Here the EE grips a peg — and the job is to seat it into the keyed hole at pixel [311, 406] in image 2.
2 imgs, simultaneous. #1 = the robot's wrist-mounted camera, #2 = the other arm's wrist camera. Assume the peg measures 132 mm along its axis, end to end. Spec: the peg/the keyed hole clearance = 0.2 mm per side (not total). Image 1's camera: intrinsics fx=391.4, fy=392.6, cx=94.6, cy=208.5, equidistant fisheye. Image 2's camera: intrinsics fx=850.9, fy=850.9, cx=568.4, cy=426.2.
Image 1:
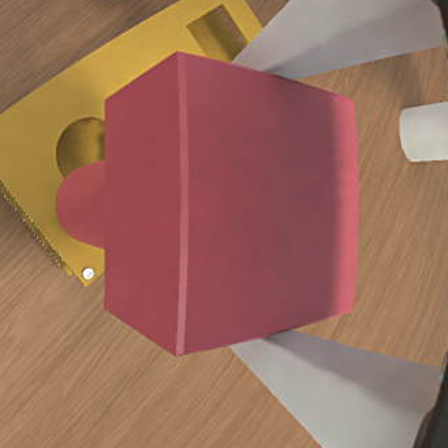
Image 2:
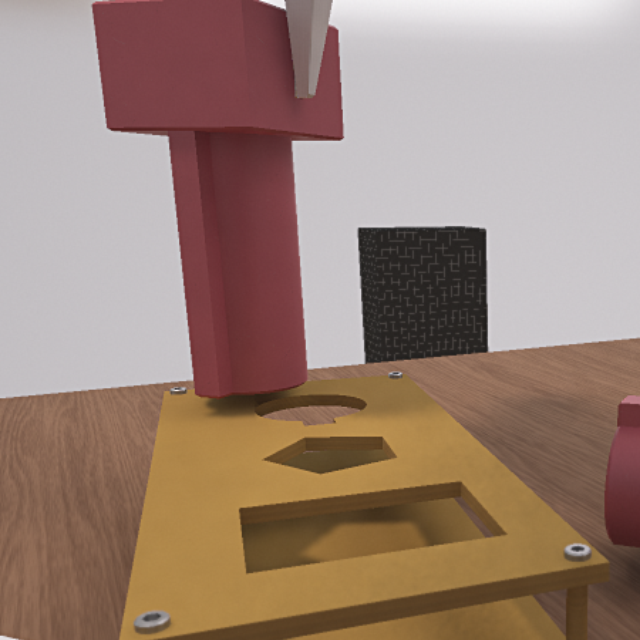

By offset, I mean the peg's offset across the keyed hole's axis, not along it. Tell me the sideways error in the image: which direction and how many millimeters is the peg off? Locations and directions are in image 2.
Left, 20.4 mm
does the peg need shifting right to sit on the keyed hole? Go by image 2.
yes
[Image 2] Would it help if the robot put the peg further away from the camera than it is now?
No
